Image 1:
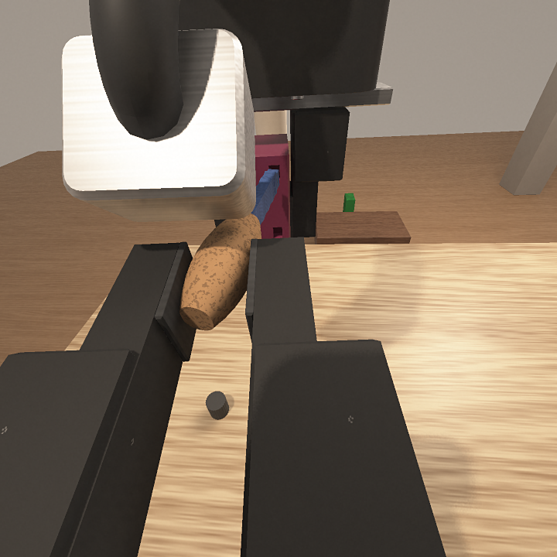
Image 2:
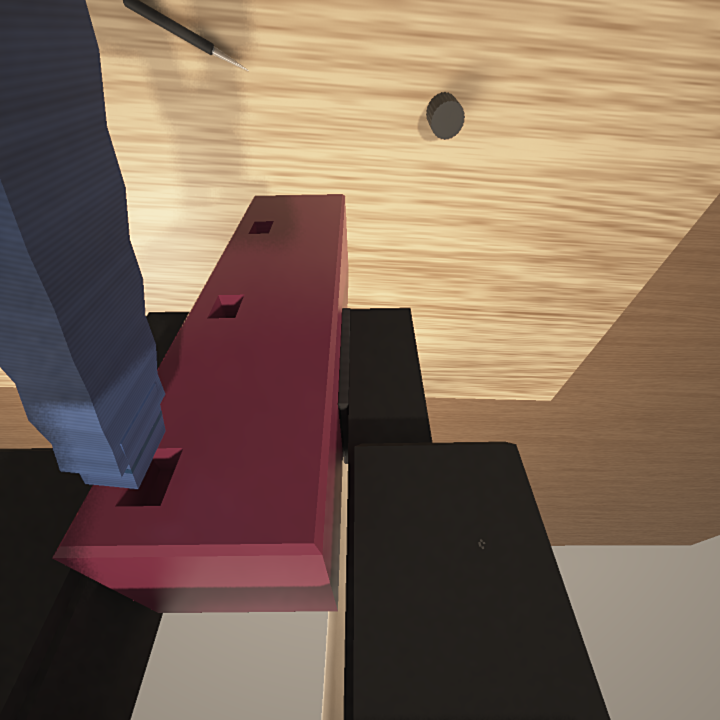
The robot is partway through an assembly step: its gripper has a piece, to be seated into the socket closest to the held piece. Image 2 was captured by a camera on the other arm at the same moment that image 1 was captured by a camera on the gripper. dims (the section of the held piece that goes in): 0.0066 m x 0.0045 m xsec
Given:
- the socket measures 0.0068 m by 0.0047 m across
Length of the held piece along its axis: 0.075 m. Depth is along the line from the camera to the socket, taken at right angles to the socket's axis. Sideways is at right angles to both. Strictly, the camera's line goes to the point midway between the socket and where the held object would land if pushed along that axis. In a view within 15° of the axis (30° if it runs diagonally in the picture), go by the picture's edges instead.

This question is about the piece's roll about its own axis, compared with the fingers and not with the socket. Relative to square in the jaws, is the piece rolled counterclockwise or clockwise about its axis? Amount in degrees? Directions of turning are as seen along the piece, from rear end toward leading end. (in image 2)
Counterclockwise, 0.2°
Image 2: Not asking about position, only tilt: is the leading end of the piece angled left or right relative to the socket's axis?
Left
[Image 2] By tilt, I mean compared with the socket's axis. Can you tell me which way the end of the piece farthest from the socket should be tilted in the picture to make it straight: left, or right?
Left
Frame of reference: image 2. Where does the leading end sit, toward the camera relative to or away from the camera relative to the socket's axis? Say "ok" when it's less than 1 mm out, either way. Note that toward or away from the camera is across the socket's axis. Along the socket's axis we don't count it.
ok
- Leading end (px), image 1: (274, 176)
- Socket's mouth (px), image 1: (274, 173)
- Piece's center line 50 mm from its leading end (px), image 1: (233, 252)
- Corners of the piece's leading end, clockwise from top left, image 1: (268, 168), (279, 169), (279, 184), (269, 183)
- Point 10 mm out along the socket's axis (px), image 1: (274, 183)
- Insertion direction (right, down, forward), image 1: [-0.02, -0.70, 0.71]
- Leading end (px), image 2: (129, 457)
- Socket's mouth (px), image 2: (151, 475)
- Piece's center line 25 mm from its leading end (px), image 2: (39, 207)
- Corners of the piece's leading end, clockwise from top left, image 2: (120, 426), (166, 432), (138, 490), (86, 485)
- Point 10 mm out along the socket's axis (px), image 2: (103, 421)
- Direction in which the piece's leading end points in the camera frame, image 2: [-0.24, 0.71, 0.66]
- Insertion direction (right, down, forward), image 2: [0.02, 0.71, 0.70]
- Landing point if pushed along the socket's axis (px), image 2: (150, 480)
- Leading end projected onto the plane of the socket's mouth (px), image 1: (274, 171)
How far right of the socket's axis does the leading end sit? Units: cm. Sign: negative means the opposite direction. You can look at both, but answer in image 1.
0.0
